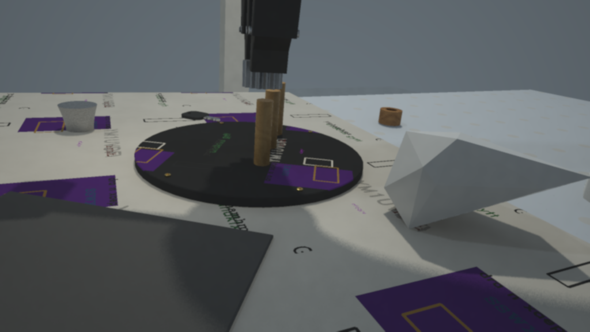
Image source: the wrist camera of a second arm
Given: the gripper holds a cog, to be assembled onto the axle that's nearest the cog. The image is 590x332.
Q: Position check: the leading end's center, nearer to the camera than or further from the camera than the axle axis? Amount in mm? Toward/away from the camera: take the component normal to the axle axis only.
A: Unclear from this view: probably between 18 mm nearer and 3 mm nearer. A closer look or another angle would help.

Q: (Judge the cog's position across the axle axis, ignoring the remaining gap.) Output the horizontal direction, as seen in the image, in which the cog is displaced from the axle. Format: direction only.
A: left

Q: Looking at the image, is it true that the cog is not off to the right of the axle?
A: Yes

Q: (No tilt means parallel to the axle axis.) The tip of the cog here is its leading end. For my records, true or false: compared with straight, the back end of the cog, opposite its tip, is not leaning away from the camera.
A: False
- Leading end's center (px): (262, 87)
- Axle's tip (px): (265, 100)
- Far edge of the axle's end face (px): (265, 98)
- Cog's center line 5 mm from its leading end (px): (262, 79)
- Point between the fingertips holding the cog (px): (264, 69)
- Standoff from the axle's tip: 11 mm
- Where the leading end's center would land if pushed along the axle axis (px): (261, 102)
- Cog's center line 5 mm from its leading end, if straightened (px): (262, 79)
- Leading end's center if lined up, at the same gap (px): (265, 85)
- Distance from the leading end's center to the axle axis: 8 mm
